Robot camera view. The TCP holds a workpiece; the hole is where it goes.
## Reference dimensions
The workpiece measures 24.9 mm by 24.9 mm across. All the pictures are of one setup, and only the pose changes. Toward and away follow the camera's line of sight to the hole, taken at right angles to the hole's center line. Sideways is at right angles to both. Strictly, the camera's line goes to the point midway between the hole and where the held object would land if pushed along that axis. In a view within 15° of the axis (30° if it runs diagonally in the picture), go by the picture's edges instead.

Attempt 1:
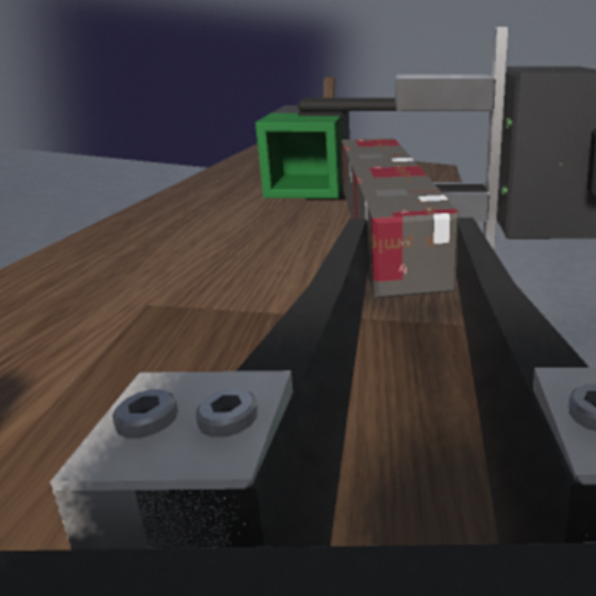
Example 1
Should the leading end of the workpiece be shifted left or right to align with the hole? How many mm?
left, 29.5 mm

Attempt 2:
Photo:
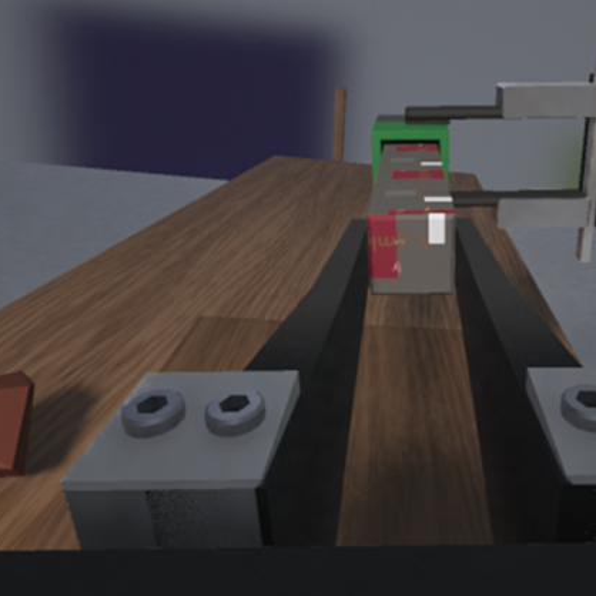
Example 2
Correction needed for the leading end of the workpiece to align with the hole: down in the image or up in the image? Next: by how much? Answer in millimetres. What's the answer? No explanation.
0.0 mm
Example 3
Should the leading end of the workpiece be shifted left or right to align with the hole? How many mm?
0.0 mm
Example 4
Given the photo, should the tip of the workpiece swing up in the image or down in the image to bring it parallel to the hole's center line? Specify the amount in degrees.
0°

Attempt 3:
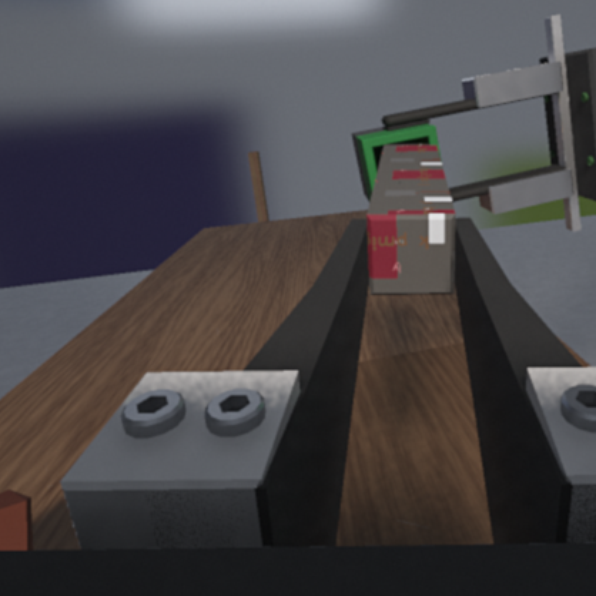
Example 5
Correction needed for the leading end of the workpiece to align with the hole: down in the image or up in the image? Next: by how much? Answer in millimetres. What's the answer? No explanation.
down, 0.9 mm
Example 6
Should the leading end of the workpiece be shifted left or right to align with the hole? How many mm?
left, 1.2 mm
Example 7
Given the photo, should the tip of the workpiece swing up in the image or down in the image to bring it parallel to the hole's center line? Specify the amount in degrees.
down, 6°

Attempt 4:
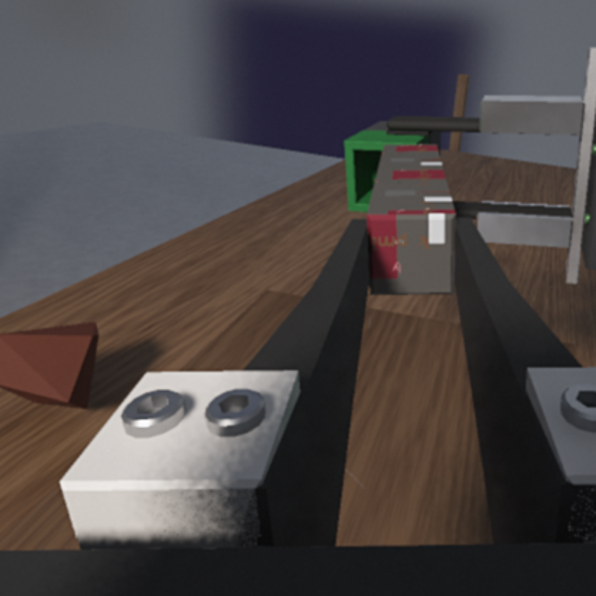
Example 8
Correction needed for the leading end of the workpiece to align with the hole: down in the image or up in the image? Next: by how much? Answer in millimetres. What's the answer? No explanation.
down, 7.1 mm
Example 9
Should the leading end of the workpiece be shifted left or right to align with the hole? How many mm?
left, 17.0 mm
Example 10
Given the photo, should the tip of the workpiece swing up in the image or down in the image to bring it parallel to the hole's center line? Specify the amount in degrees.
up, 2°

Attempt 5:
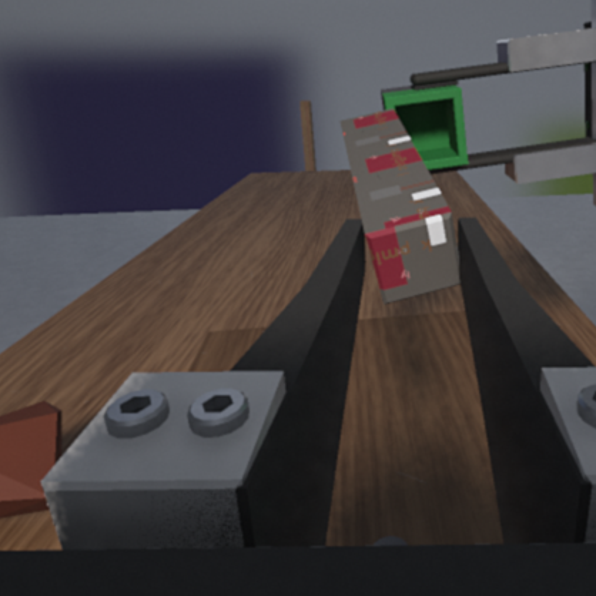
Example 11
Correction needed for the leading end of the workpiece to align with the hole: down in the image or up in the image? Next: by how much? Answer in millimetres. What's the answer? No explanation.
up, 2.0 mm
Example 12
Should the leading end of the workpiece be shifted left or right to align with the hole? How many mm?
right, 27.0 mm
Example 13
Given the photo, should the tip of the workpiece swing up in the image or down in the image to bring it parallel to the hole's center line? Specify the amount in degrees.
down, 9°

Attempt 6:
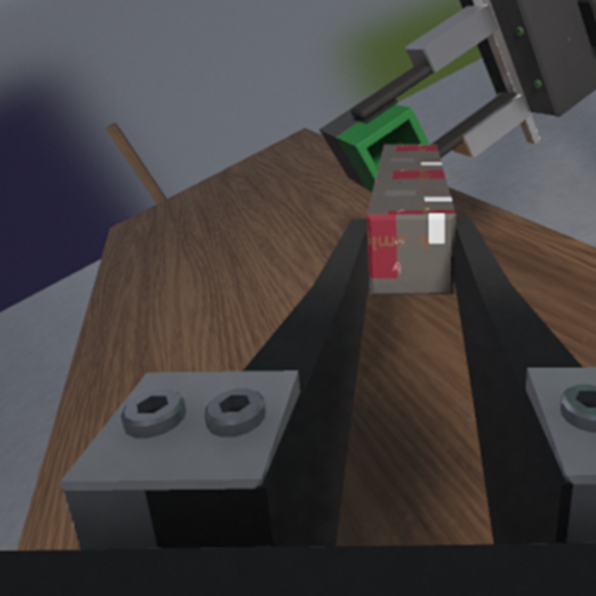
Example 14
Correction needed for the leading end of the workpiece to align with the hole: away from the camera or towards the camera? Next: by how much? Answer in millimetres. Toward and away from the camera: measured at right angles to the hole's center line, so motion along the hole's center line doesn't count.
away, 8.6 mm
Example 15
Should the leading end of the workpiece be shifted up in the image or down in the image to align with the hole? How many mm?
up, 4.3 mm
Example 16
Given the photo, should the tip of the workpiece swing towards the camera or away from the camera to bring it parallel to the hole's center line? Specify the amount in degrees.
towards, 24°

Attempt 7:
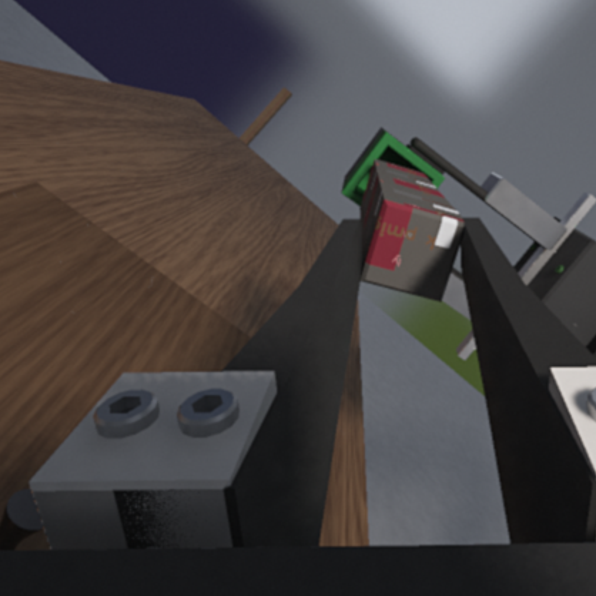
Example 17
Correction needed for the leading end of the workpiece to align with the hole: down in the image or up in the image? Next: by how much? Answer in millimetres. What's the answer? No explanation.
up, 1.6 mm
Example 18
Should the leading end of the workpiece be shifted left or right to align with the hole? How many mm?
right, 1.3 mm
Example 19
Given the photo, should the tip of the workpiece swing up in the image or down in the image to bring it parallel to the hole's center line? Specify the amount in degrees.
0°

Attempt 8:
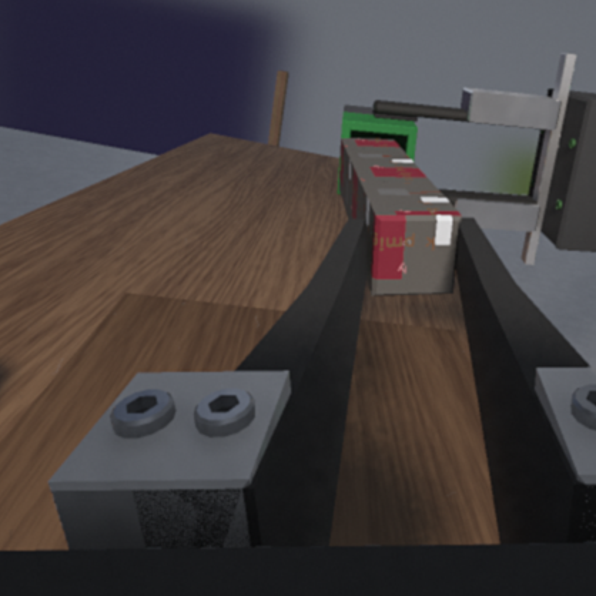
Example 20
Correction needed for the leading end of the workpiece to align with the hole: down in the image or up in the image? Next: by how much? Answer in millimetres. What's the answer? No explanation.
down, 1.2 mm
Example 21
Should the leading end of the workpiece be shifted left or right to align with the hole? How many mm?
right, 5.8 mm
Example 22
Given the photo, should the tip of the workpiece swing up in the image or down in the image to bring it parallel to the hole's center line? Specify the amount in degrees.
down, 1°
